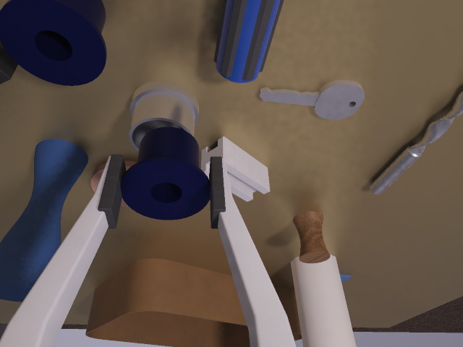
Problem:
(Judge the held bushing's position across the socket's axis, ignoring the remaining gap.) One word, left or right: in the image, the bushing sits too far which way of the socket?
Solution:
right

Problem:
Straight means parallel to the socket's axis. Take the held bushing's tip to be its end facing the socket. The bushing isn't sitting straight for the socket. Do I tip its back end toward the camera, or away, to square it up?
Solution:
Away

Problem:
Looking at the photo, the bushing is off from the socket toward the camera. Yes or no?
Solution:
Yes

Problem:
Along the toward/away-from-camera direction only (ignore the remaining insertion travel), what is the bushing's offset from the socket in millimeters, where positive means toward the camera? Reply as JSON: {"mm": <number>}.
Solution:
{"mm": 9.1}

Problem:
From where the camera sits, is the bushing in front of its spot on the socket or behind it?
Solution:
in front
